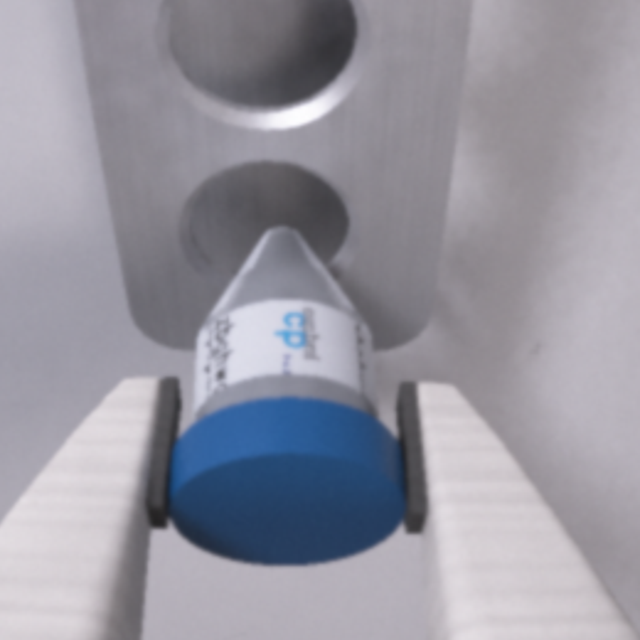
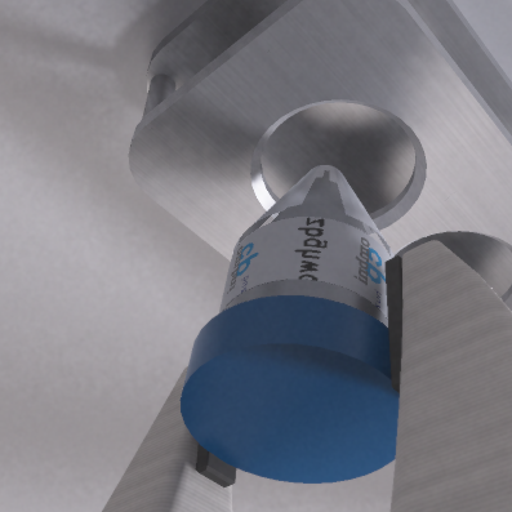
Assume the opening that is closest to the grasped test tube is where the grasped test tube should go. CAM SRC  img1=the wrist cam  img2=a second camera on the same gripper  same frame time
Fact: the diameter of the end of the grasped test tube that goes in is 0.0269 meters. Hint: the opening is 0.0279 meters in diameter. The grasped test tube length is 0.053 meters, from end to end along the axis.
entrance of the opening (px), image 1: (269, 235)
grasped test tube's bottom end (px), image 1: (282, 240)
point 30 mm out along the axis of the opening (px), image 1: (263, 362)
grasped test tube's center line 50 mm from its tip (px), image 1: (287, 494)
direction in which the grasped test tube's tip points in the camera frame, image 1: [-0.01, -0.84, 0.54]
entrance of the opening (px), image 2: (338, 175)
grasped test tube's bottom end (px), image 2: (325, 180)
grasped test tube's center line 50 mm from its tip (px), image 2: (298, 401)
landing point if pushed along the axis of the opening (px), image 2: (325, 178)
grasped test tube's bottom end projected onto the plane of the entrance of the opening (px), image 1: (282, 239)

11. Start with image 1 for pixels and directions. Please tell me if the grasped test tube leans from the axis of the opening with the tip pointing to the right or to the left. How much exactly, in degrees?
left, 2°

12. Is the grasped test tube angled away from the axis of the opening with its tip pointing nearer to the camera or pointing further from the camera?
nearer

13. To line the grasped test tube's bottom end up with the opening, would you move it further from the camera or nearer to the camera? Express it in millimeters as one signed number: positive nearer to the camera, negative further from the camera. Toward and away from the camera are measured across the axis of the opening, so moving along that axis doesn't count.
0.7

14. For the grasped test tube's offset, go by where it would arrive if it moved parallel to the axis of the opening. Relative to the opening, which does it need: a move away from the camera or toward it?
toward
